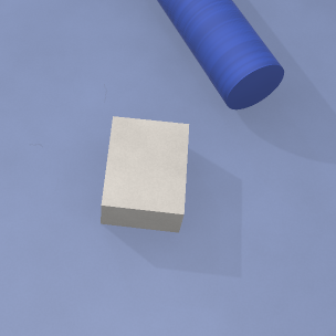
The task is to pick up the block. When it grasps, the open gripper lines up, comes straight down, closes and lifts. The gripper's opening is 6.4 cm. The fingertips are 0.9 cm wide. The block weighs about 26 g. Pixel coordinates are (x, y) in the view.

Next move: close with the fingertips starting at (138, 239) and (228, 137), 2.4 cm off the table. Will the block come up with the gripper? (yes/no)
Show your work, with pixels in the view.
Way in: clear.
Between the pads: nothing. They close 0.6 cm short of it.
Answer: no
